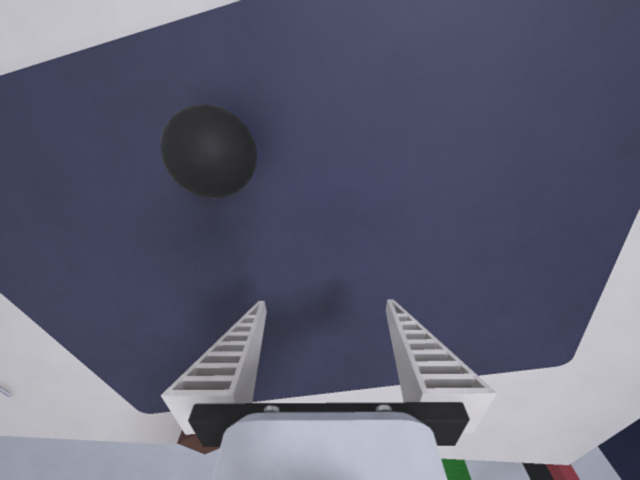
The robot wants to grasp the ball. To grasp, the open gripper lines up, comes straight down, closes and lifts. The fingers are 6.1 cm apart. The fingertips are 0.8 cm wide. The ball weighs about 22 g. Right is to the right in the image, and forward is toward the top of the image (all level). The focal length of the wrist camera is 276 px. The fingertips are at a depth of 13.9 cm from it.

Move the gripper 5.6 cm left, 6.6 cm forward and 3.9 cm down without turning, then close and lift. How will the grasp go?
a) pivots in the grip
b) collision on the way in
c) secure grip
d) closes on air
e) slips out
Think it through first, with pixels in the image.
Open fingertips: (152, 153) and (274, 150)
Their height above the table: 1.1 cm
Way in: clear.
The fingers overlap it by 3.0 cm from their tips.
Width at the pads: 4.0 cm
Once gripped, the pads press on it head-on.
Weight: about 22 g
Center of mass: (211, 153), 0.2 cm horizontally from the middle of where it's gripped
The pads can hold that.
Answer: c

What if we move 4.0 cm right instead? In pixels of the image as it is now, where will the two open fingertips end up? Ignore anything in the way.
(344, 306) and (466, 305)

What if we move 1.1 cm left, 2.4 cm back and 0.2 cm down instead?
(250, 333) and (359, 332)
